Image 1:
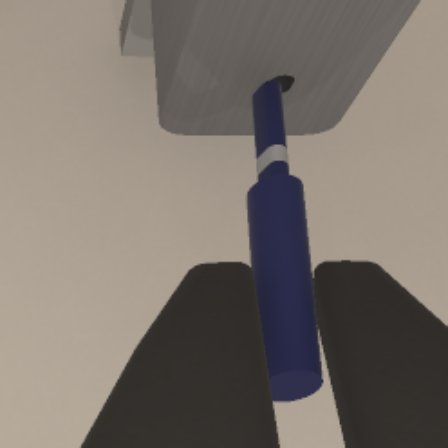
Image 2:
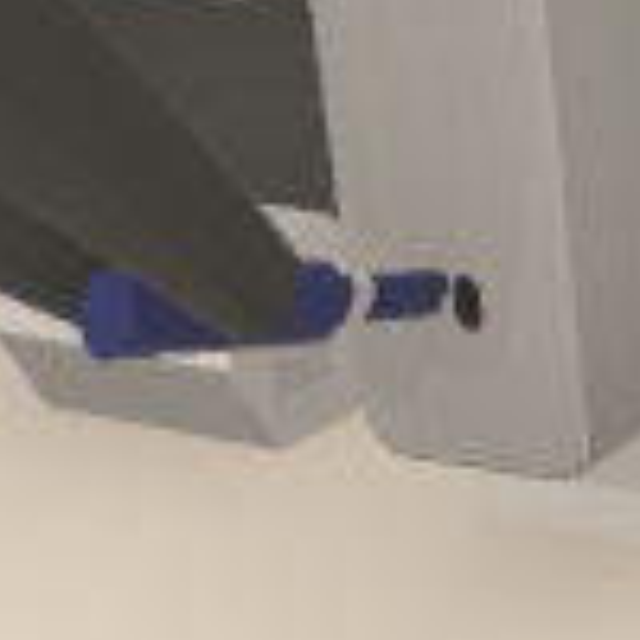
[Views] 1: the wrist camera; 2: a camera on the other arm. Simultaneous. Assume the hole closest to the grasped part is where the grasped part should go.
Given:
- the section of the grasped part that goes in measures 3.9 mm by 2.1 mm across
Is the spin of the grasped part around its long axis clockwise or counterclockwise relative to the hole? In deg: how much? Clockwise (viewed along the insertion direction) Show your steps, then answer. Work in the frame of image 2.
Across its leading end, its midline runs from [427, 315] to [444, 270]
Matched to the hole, that would run from [434, 318] to [436, 267]
So it's rolled about 23° clockwise
Answer: Clockwise, 23 degrees
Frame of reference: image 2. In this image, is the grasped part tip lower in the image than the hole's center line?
No
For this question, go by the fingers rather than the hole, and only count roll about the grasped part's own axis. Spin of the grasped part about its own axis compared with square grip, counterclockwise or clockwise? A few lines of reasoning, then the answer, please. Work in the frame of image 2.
Across its leading end, its midline runs from [427, 315] to [444, 270]
Square in the fingers, that would run from [437, 318] to [434, 267]
So it's rolled about 31° clockwise
Answer: Clockwise
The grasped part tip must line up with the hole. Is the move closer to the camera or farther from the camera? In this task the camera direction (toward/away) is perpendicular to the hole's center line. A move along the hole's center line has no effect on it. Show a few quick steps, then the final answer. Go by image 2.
Image 2: leading end at [435, 293], hole at [467, 303]
Image 1: leading end at [266, 91], hole at [280, 84]
Let g be the gap along the axis, d the offset away from image 2's camera, and s the offset downward in image 2
s ≈ -1.8 mm
In image 2 it looks 1.7 mm out along the axis: 0.65 g + 0.76 d = 1.7
In image 1 it looks -1.6 mm across the axis (right is positive): -0.98 d + 0.21 s = -1.6
Solving: g = 1.2 mm, d = 1.2 mm
Answer: Closer
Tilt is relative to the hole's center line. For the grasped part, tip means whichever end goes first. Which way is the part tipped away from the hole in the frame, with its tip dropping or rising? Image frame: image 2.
dropping
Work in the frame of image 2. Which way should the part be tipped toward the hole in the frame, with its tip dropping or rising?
rising
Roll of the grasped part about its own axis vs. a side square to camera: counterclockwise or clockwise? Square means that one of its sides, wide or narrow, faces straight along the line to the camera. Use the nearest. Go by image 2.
Clockwise
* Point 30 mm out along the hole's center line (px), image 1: [310, 358]
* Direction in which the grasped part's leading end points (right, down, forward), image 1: [0.01, -0.81, 0.59]
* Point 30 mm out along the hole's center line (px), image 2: [225, 434]
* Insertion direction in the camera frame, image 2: [0.49, -0.44, 0.76]
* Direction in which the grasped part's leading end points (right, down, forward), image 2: [0.56, -0.19, 0.81]
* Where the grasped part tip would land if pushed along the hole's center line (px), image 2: [445, 288]
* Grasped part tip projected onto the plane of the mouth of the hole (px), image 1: [265, 80]
